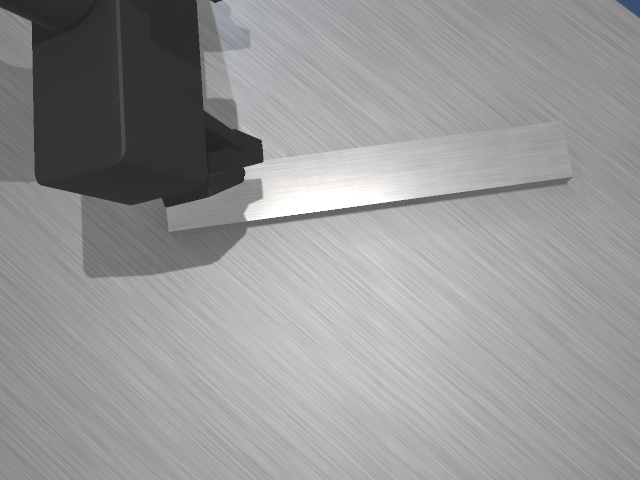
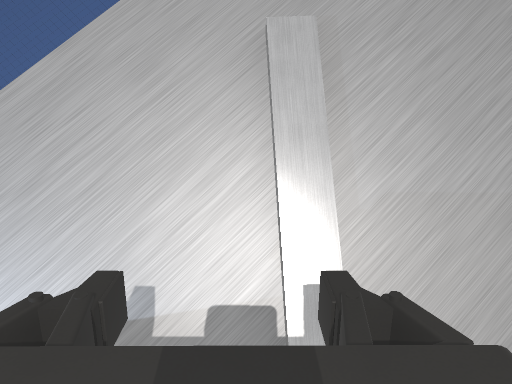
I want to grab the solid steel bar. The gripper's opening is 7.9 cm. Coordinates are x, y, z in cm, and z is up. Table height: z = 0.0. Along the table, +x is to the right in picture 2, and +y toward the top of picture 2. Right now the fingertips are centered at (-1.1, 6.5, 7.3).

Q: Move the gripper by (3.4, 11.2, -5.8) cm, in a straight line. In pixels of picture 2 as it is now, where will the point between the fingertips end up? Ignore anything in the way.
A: (287, 108)

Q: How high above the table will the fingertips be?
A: 1.5 cm

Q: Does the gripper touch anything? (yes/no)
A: no

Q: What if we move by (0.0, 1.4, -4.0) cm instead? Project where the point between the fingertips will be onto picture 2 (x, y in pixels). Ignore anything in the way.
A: (228, 265)

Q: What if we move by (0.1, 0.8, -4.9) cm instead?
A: (231, 276)

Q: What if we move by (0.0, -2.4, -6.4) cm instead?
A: (229, 337)

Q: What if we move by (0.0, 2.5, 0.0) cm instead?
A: (224, 235)

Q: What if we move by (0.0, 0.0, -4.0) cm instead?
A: (228, 293)

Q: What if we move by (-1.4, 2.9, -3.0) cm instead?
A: (200, 234)

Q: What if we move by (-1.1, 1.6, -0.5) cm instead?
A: (197, 257)
